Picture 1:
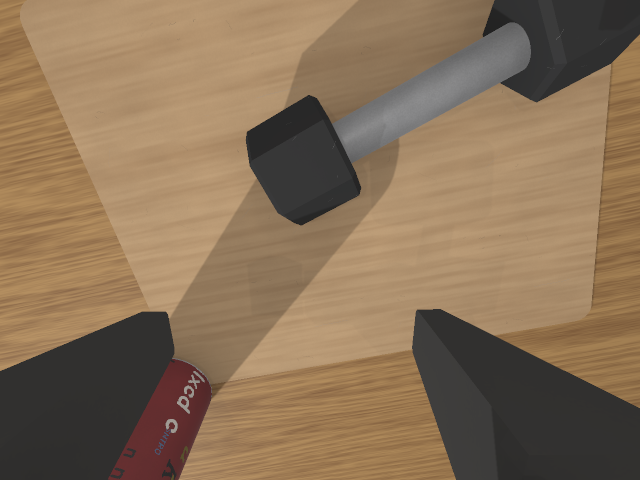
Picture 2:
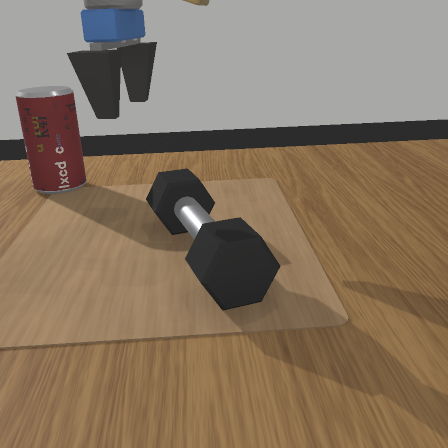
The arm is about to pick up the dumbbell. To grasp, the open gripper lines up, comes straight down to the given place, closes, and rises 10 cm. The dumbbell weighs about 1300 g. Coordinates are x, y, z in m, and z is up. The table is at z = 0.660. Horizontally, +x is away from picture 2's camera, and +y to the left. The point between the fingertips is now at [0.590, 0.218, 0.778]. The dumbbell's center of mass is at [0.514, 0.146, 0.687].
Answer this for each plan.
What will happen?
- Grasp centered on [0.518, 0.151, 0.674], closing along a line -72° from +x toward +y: It's held firmly, and lifts cleanly.
